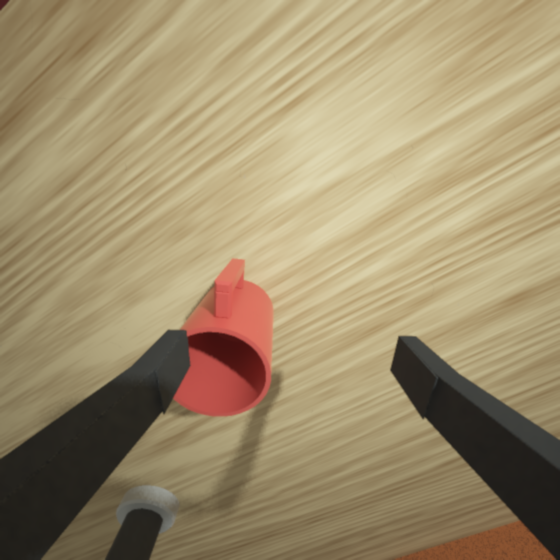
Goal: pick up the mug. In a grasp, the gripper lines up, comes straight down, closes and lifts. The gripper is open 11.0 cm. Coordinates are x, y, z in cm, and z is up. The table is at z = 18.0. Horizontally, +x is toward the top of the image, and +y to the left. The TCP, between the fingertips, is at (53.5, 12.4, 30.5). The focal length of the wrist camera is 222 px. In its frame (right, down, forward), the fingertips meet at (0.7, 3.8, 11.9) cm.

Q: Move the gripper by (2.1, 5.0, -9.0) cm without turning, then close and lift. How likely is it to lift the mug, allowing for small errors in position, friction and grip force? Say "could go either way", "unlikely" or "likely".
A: likely

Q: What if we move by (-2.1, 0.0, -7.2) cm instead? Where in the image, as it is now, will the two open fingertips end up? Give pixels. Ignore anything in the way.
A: (223, 317) and (349, 320)

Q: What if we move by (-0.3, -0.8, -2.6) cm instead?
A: (216, 327) and (385, 332)

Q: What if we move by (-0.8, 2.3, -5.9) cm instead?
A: (190, 311) and (327, 315)

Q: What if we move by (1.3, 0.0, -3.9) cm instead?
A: (207, 296) and (369, 300)

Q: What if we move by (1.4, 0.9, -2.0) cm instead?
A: (183, 307) and (367, 313)

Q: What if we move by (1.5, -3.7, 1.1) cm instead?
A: (255, 336) and (487, 342)

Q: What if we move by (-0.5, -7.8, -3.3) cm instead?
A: (322, 324) and (481, 328)
